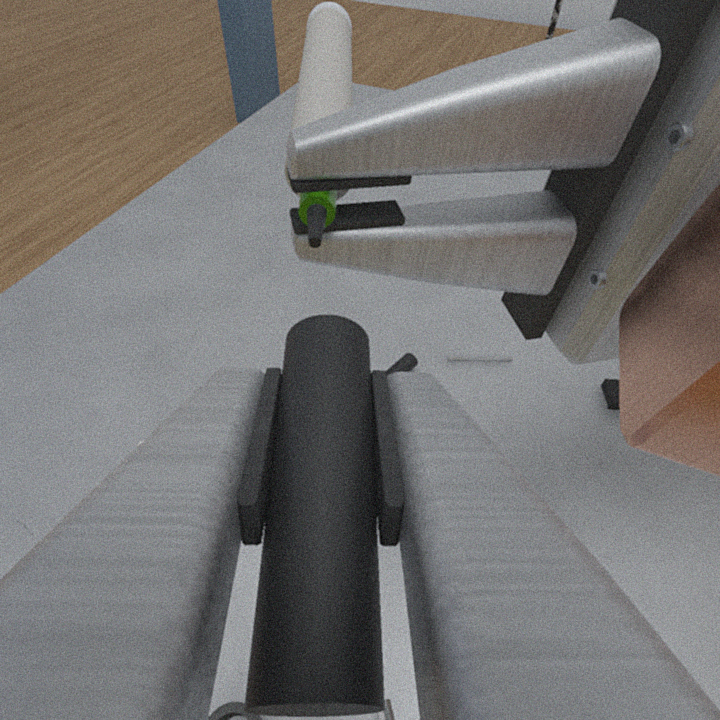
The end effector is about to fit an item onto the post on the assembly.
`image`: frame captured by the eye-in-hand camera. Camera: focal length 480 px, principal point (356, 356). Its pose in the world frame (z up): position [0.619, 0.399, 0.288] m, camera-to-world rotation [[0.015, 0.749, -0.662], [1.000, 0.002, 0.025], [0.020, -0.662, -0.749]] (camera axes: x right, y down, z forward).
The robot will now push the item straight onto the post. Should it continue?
Not yet. Move the item 3.0 mm left. Then slide it straight on.
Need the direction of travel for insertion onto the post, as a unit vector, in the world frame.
[-1.00, 0.00, 0.02]
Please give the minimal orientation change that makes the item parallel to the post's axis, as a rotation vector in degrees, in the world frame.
[0, 0, 0]
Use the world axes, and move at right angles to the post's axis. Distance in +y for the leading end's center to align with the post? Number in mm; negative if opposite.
-3.0
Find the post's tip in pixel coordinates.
(314, 242)
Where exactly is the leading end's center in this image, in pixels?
(327, 343)
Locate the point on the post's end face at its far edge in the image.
(314, 248)
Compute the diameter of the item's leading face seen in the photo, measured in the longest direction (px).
84 px
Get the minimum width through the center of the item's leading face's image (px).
56 px
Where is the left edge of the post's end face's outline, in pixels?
(308, 242)
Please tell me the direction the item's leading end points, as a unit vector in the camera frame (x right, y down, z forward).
[-0.01, -0.76, 0.65]
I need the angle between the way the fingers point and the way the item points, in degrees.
17°
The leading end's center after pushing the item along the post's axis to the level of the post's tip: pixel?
(330, 243)
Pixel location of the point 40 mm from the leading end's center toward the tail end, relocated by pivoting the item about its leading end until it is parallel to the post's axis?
(318, 644)
